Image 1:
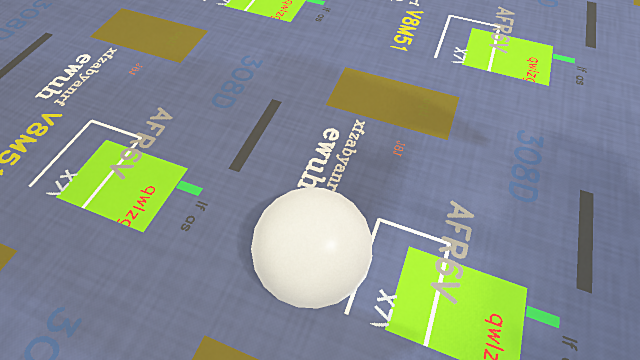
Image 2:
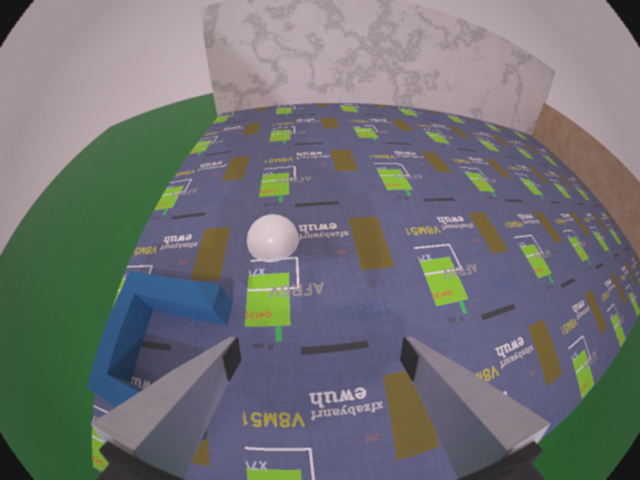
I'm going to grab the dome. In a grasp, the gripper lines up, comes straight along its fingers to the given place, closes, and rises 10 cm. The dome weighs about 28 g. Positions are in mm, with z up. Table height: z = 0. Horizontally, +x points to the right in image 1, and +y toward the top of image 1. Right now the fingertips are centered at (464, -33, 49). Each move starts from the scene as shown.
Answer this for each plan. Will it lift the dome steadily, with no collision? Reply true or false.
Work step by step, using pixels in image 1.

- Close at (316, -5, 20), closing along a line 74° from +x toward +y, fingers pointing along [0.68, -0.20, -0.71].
Open fingertips: (249, 307) and (322, 118)
Their height above the table: 20 mm
Way in: clear.
The fingers overlap it by 5 mm from their tips.
They only catch its edge, so the first finger pushes it aside.
Answer: false

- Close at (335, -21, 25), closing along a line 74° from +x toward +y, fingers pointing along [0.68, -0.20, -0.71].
Open fingertips: (298, 350) and (362, 136)
Their height above the table: 25 mm
Way in: clear.
The fingers overlap it by 13 mm from their tips.
They meet a corner or a slope.
That's too steep for friction to hold.
Answer: false
